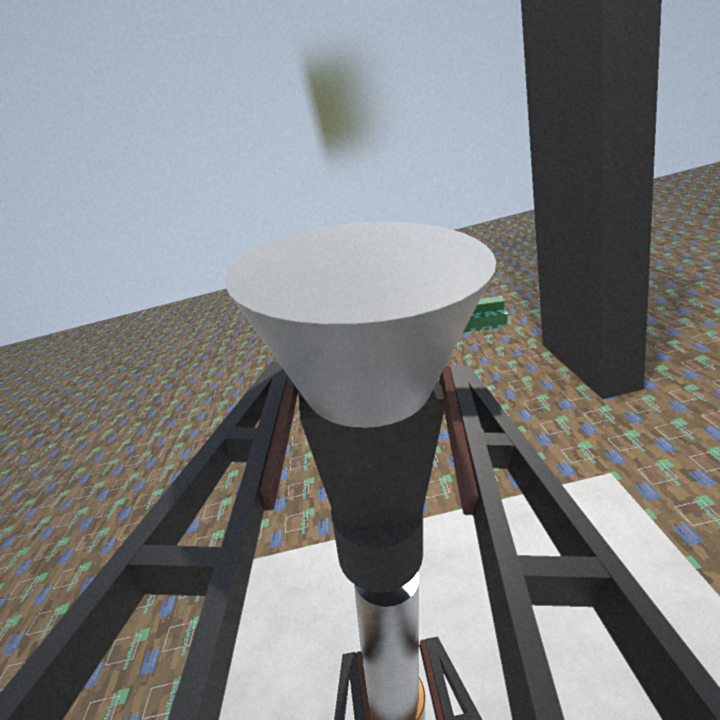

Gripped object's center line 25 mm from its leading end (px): (376, 493)
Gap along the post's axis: 12 mm
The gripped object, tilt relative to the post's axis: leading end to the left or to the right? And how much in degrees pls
0°
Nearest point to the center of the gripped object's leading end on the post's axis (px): (384, 549)
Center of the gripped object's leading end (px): (380, 551)
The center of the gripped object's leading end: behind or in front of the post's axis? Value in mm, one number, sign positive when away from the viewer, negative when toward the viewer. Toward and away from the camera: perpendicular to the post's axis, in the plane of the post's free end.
-1
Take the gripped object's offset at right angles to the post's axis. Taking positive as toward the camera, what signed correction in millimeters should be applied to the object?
-1 mm
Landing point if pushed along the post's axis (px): (381, 579)
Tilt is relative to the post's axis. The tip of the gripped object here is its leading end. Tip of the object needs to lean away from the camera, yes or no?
No
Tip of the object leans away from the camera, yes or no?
Yes
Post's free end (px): (385, 576)
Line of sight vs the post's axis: 37°
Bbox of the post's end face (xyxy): [353, 549, 418, 606]
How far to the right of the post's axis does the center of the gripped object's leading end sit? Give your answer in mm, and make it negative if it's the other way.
-1
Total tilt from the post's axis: 5°
